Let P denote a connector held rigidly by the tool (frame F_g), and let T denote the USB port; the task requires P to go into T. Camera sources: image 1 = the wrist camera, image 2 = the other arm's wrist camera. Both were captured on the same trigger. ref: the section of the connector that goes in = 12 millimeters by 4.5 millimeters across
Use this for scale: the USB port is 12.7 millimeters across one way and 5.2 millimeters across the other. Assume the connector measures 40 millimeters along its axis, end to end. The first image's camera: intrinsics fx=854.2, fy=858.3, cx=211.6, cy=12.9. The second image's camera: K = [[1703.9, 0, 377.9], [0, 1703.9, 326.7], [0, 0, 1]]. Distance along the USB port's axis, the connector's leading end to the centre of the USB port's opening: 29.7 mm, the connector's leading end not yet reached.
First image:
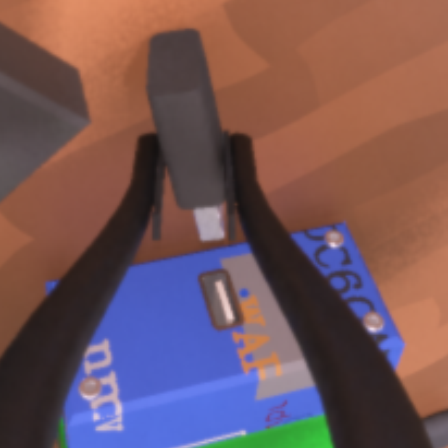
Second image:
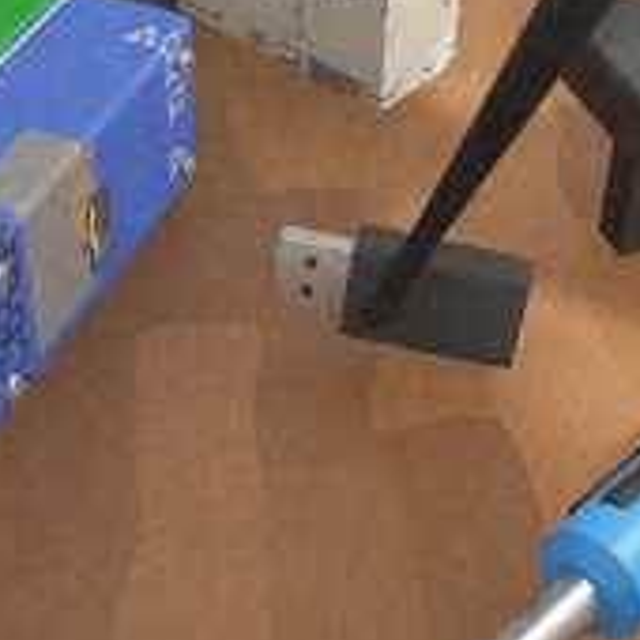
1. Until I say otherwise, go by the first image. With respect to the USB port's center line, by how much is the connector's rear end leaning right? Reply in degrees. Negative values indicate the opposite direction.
-13.1

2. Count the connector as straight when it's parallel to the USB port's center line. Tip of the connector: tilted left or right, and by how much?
Right by 13.1°

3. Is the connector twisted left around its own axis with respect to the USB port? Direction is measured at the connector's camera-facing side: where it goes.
yes

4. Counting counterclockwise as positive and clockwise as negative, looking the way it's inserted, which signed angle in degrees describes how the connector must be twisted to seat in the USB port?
14.8°

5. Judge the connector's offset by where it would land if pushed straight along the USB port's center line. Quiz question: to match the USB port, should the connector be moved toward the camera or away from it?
Away from it

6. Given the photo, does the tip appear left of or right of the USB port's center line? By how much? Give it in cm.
left, 0.4 cm
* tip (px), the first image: (212, 216)
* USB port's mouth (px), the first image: (220, 298)
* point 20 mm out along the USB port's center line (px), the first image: (227, 242)
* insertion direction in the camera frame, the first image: [-0.06, 0.78, 0.62]
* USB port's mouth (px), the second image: (99, 229)
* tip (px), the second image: (276, 263)
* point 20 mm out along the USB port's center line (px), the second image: (211, 261)
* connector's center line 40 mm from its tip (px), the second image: (520, 314)
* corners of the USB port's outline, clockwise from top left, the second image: (104, 189), (109, 249), (94, 268), (89, 207)
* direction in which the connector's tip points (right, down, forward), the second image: [-0.98, -0.21, 0.02]
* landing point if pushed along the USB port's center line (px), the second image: (110, 215)
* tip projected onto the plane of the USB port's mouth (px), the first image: (203, 302)
